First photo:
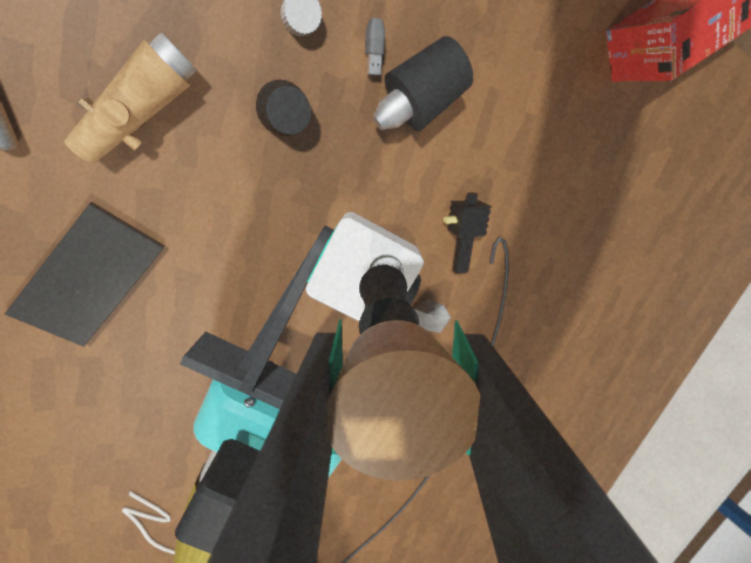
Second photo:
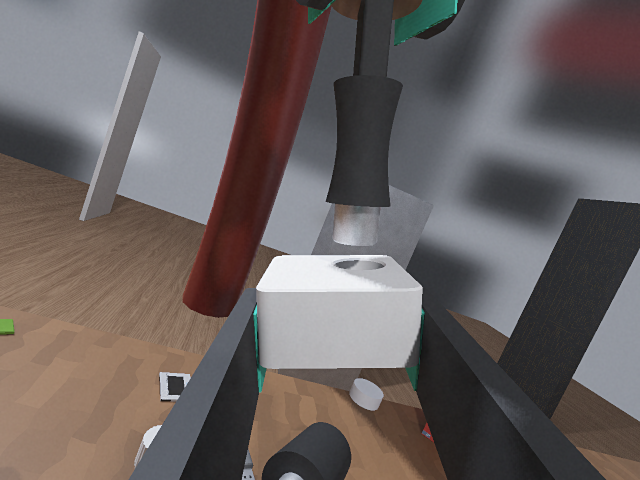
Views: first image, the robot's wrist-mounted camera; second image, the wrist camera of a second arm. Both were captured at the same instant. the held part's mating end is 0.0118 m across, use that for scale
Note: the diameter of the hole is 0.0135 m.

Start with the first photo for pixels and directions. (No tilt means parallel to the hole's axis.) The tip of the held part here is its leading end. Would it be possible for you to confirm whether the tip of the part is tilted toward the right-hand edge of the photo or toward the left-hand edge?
It is tilted toward the left-hand edge.

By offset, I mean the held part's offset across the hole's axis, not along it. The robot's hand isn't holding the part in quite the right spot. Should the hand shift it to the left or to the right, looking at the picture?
It should shift it to the right.

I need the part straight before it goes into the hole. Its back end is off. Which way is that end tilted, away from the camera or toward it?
Away from the camera.
